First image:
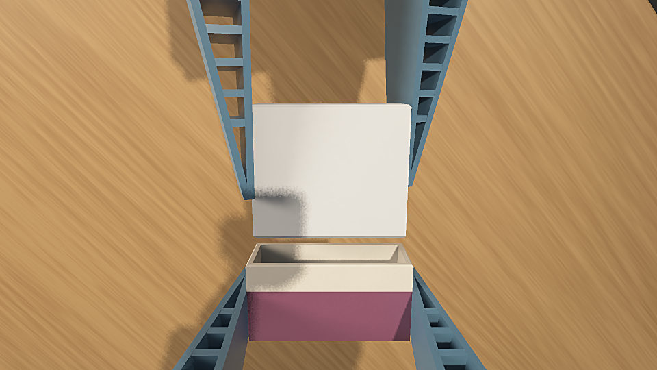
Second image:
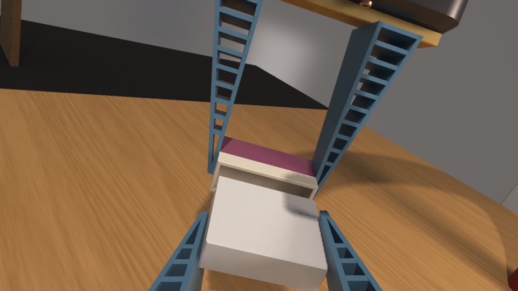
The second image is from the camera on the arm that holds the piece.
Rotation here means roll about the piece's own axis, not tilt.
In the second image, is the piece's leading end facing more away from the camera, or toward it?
Away
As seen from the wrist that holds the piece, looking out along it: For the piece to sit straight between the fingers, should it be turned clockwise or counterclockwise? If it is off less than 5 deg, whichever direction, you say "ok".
Counterclockwise
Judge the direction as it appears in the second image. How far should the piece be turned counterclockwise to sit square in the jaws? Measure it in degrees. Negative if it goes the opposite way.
18.3
